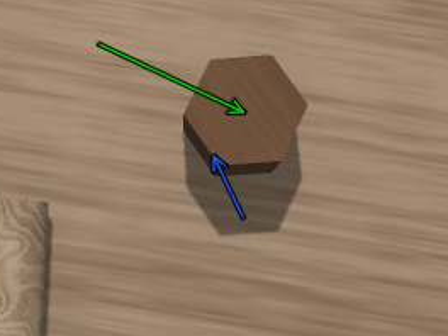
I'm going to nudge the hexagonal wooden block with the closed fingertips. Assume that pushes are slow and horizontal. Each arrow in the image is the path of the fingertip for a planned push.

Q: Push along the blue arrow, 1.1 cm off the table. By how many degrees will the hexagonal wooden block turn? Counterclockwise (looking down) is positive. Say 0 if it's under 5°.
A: -15
